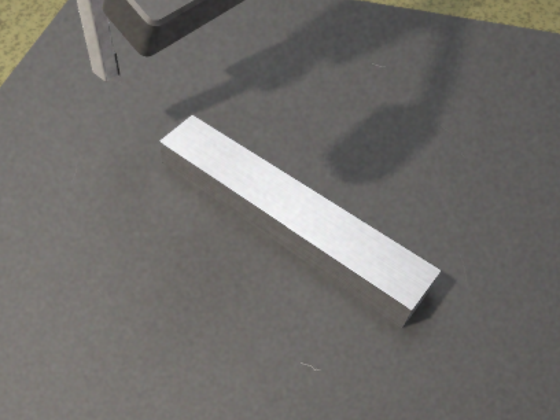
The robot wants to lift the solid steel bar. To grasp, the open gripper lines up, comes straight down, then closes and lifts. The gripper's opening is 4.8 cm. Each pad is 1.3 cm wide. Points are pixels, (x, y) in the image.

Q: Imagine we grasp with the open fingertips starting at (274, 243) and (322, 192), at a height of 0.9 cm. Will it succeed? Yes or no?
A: Yes
